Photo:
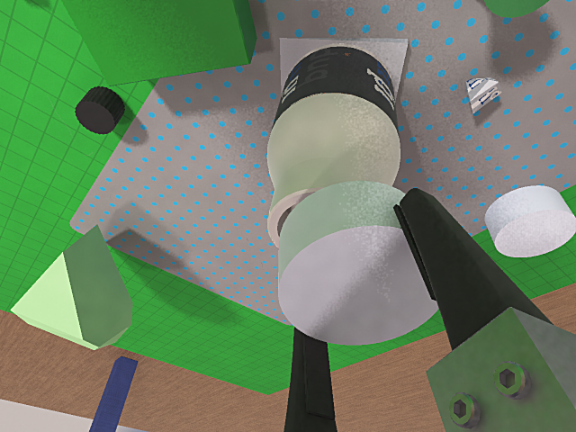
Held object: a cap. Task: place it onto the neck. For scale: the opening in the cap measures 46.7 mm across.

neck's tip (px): (325, 233)
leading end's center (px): (351, 243)
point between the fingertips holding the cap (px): (354, 271)
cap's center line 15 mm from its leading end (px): (358, 273)
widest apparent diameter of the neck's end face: 116 px
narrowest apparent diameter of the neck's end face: 76 px
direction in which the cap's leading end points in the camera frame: [-0.01, -0.59, 0.81]
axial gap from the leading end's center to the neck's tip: 9 mm
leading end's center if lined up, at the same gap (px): (323, 253)
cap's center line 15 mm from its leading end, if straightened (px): (350, 279)
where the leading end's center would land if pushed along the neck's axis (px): (352, 223)

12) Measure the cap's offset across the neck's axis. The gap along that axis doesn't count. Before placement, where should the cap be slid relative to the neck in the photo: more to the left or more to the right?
It should be slid more to the left.

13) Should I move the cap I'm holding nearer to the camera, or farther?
I should move it farther.

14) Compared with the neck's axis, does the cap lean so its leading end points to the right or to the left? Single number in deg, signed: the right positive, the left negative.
-9

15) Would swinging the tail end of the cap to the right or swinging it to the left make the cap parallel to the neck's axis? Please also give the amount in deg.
9° left

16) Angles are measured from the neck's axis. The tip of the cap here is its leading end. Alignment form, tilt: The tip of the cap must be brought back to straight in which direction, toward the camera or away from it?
The tip must be brought back 11° toward the camera.
